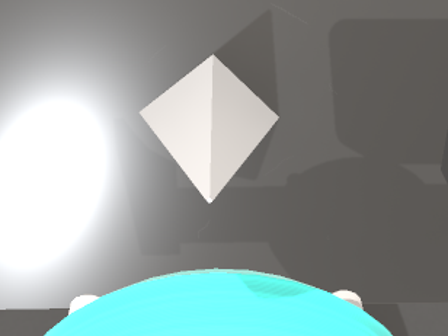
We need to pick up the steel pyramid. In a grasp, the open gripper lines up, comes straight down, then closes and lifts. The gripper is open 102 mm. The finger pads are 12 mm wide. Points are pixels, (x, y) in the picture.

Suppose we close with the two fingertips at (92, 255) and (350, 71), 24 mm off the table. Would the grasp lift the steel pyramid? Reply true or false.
true
